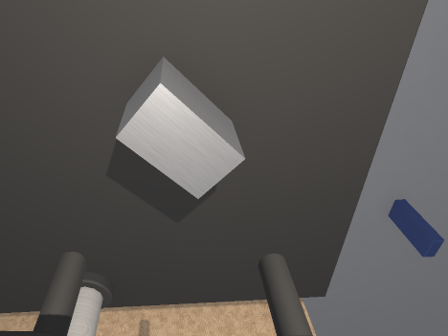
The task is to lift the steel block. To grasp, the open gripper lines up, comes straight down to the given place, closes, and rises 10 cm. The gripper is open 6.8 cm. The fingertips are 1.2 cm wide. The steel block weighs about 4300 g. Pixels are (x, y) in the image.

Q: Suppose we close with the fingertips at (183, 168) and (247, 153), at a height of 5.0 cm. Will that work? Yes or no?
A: No
